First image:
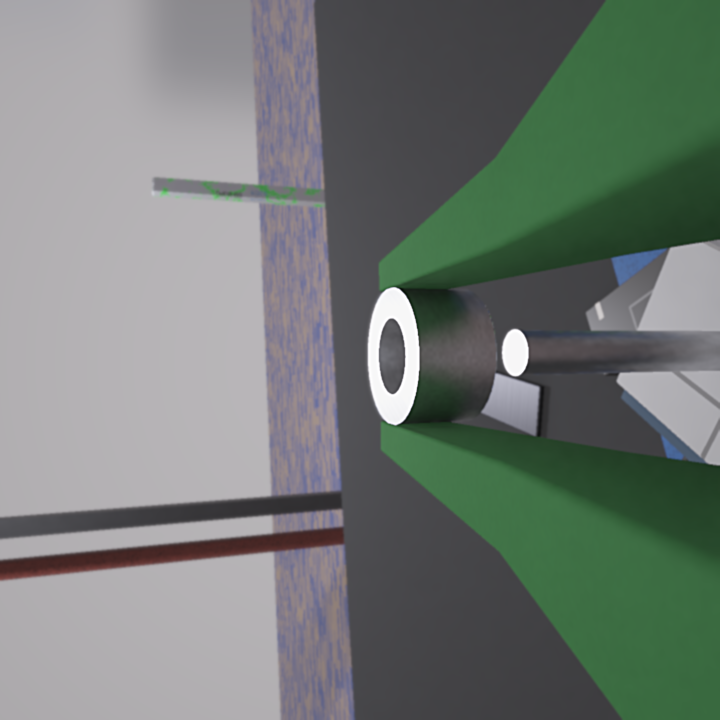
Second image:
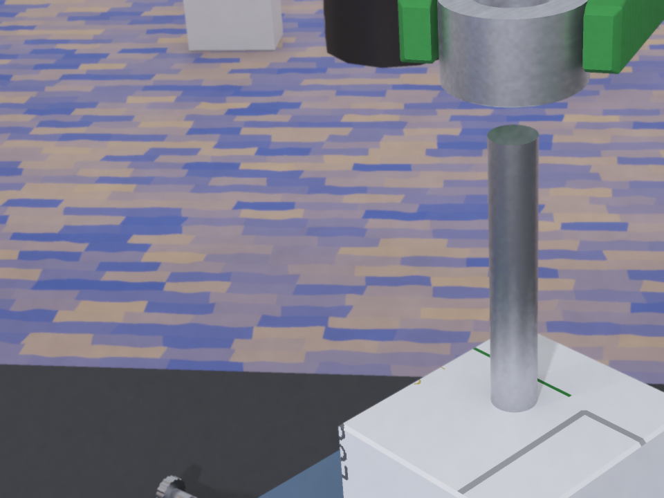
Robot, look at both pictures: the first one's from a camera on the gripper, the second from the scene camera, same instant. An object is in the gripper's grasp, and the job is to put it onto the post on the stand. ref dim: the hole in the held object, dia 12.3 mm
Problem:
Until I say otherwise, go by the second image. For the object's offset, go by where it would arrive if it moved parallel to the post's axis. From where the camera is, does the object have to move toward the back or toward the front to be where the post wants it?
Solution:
back

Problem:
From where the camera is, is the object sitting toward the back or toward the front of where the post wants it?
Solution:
front

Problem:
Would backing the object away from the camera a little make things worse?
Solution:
No
